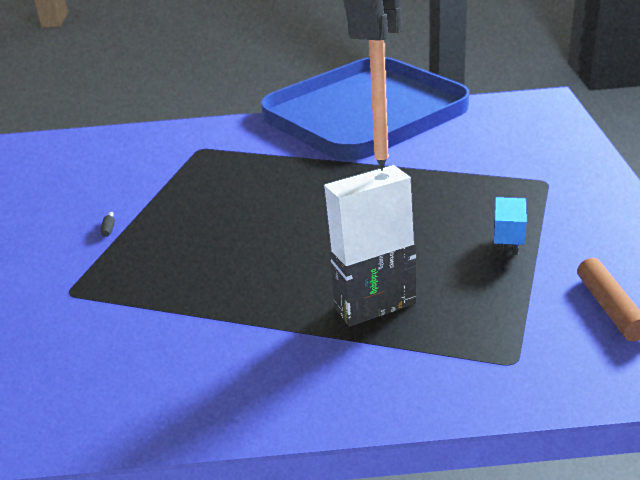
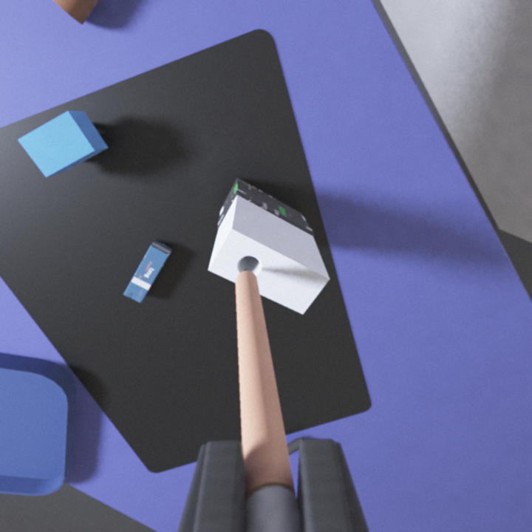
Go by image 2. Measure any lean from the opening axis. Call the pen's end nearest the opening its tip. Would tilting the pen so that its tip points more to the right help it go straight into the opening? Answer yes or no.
yes
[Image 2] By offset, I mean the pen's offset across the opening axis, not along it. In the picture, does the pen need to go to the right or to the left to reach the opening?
It needs to go to the right.
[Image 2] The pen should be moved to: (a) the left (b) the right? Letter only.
b
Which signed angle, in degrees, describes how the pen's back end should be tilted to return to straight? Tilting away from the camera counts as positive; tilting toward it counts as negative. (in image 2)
+5°
